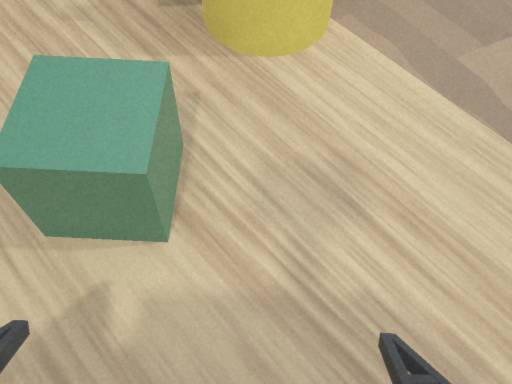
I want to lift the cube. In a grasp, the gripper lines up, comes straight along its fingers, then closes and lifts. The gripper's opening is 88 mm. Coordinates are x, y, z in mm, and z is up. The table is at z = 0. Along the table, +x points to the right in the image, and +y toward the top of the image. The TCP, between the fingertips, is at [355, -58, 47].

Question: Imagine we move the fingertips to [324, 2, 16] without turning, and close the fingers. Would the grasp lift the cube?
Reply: Yes.

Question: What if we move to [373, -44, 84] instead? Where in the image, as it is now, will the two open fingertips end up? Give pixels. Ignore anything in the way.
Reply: [63, 208] and [505, 225]

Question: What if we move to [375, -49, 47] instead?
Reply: [115, 293] and [449, 305]
